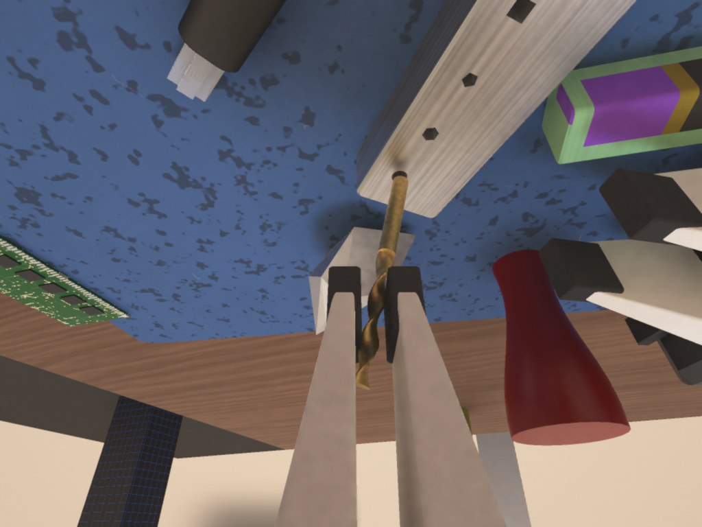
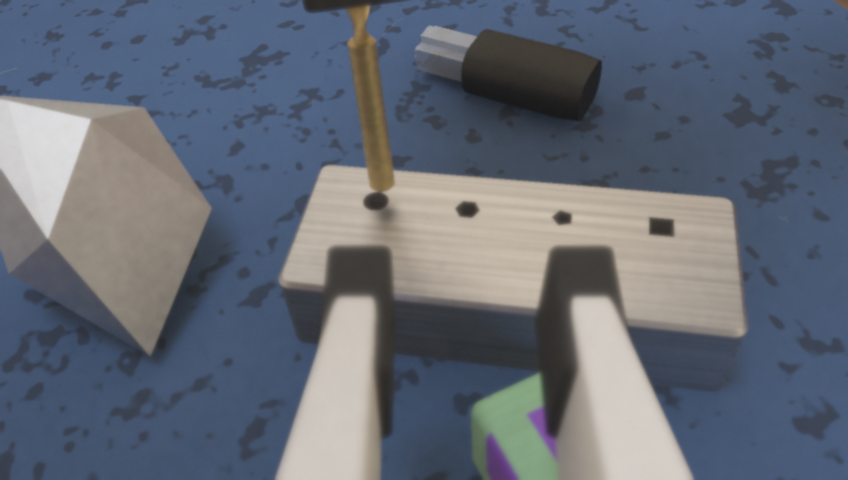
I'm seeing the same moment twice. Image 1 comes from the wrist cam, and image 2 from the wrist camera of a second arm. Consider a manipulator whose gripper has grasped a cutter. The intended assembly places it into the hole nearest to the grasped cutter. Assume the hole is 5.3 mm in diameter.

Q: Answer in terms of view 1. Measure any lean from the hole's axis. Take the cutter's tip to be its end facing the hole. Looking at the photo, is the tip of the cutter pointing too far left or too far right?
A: It's pointing too far right.

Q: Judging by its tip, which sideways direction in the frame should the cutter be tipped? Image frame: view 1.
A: Left

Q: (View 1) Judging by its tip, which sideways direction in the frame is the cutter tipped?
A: Right

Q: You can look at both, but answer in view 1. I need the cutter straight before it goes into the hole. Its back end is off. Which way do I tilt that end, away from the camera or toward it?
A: Away from the camera.

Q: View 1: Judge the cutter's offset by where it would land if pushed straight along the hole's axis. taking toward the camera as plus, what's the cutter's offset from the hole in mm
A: +2 mm

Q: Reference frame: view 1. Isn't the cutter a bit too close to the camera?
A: Yes
